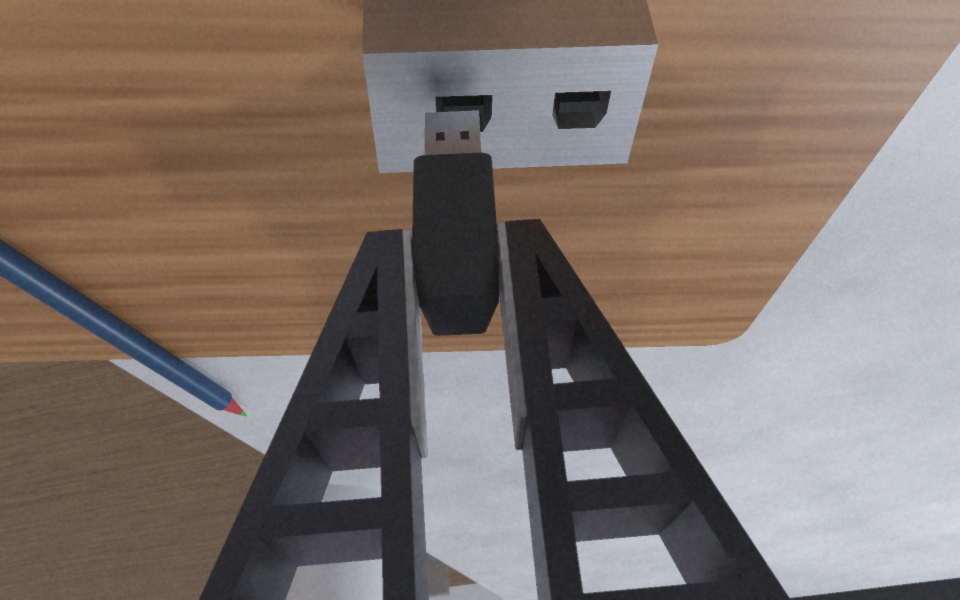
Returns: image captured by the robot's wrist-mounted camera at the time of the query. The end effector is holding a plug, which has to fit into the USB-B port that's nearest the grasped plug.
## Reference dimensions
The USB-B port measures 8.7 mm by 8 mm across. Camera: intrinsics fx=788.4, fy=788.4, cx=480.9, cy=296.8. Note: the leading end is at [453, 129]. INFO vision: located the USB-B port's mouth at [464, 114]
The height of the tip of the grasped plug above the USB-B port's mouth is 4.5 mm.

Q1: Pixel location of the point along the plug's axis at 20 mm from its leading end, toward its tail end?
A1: [455, 226]

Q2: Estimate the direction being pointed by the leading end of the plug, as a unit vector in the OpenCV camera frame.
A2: [-0.04, -0.79, 0.62]

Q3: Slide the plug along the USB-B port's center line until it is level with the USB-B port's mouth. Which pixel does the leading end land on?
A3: [451, 108]

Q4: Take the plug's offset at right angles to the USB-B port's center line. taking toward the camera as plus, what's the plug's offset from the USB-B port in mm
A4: +1.6 mm

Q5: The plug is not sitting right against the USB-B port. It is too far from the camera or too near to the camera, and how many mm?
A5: Too near to the camera, by 1.6 mm.

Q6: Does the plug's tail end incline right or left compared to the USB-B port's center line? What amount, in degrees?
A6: 1° left

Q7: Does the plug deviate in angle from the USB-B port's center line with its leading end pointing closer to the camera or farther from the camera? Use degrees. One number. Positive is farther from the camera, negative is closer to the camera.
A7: 7

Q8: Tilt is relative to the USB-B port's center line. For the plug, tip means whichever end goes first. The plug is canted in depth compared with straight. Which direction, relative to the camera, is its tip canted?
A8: Away from the camera
